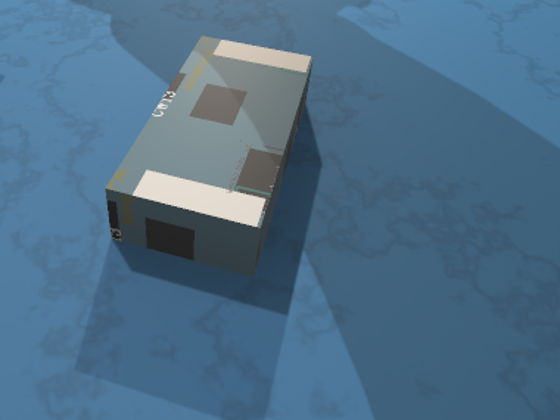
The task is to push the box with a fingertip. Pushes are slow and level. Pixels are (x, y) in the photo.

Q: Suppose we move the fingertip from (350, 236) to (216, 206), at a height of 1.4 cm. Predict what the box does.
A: It slides, and turns clockwise by about 25° (seen from above).

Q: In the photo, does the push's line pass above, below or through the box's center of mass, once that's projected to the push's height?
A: Below it

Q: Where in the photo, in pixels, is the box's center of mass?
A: (223, 137)

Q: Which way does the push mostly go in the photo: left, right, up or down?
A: left
